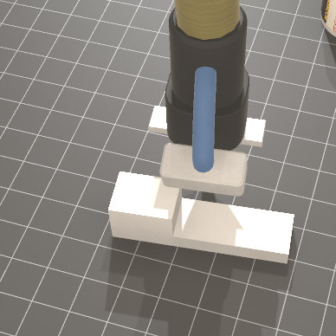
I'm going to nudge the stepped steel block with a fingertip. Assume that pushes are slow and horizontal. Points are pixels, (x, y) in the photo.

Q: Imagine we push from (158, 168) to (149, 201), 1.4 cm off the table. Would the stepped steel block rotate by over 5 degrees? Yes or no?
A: Yes

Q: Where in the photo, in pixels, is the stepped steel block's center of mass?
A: (181, 217)

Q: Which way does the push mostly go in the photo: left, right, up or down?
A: down
